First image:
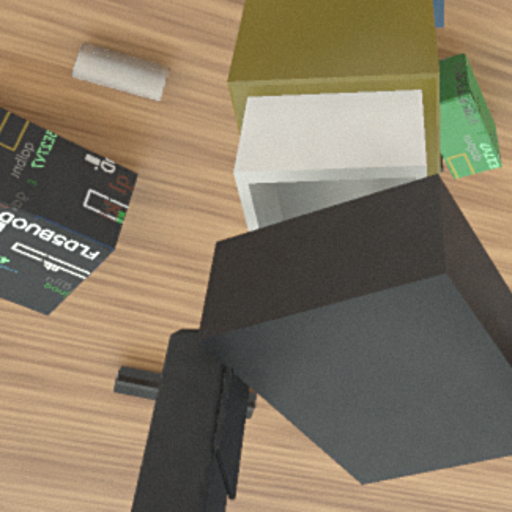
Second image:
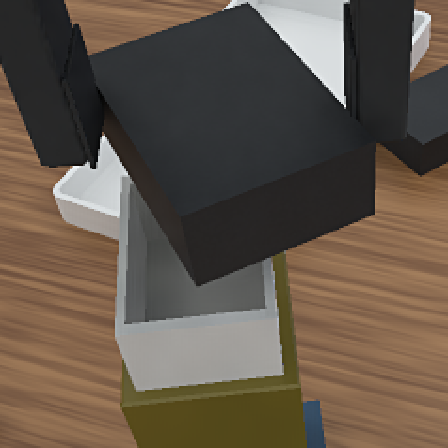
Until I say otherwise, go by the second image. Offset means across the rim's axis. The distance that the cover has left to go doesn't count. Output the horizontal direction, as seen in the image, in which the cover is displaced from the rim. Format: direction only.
right
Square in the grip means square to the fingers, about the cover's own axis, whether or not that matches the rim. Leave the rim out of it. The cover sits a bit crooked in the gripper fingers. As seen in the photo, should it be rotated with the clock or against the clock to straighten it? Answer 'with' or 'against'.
with
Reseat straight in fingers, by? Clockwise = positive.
+25°
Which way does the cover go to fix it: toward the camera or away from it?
Toward the camera, 3.9 mm.
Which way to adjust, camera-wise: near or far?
Near.
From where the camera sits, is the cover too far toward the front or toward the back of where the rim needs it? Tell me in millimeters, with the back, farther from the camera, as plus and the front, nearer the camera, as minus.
+3.9 mm
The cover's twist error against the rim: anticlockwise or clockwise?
The twist error is anticlockwise.
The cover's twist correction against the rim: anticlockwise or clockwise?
The twist correction is clockwise.
